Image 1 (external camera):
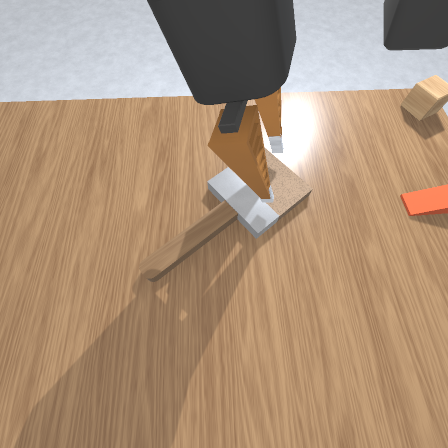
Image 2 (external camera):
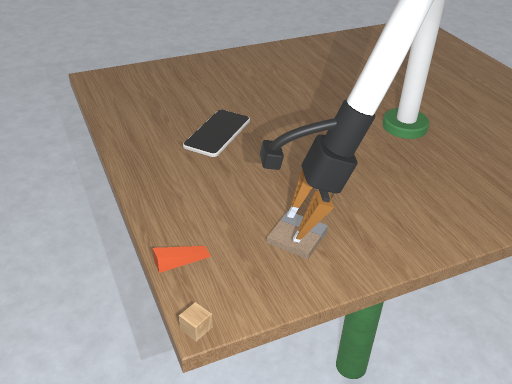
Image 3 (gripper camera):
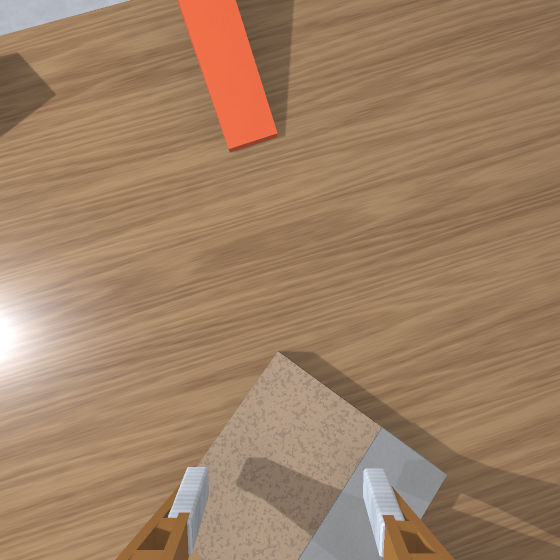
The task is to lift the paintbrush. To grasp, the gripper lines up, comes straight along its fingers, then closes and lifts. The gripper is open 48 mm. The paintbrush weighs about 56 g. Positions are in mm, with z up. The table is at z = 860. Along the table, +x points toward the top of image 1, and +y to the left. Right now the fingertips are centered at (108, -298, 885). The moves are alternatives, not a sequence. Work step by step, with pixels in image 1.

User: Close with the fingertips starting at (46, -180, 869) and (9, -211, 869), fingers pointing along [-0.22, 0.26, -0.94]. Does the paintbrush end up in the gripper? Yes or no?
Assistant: Open fingertips: (137, 244) and (170, 288)
Their height above the table: 9 mm
Way in: clear.
The fingers overlap it by 4 mm from their tips.
Width at the pads: 17 mm
Once gripped, the pads press on it head-on.
Weight: about 56 g
Center of mass: (238, 203)
The pads can hold that.
Answer: Yes

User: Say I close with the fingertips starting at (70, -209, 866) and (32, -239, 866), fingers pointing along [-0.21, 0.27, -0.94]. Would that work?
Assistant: Open fingertips: (174, 221) and (205, 262)
Their height above the table: 6 mm
Way in: clear.
The fingers overlap it by 8 mm from their tips.
Width at the pads: 18 mm
Once gripped, the pads press on it head-on.
Weight: about 56 g
Center of mass: (238, 203)
The pads can hold that.
Answer: Yes

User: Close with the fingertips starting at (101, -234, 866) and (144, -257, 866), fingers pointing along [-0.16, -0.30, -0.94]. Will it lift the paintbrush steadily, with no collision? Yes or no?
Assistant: Open fingertips: (203, 191) and (226, 156)
Their height above the table: 6 mm
Way in: clear.
The fingers overlap it by 6 mm from their tips.
They only catch its edge, so the first finger pushes it aside.
Answer: No

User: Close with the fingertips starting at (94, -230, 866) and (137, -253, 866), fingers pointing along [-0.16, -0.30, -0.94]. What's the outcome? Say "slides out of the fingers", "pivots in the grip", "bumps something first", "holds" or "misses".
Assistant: Open fingertips: (198, 197) and (222, 162)
Their height above the table: 6 mm
Way in: clear.
The fingers overlap it by 6 mm from their tips.
They meet a corner or a slope.
That's too steep for friction to hold.
Answer: slides out of the fingers

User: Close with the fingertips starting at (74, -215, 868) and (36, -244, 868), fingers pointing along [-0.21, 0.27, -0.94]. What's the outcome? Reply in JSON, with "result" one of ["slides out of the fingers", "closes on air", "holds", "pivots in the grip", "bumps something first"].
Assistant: Open fingertips: (180, 215) and (212, 256)
Their height above the table: 8 mm
Way in: clear.
The fingers overlap it by 5 mm from their tips.
Width at the pads: 18 mm
Once gripped, the pads press on it head-on.
Weight: about 56 g
Center of mass: (238, 203)
The pads can hold that.
Answer: {"result": "holds"}
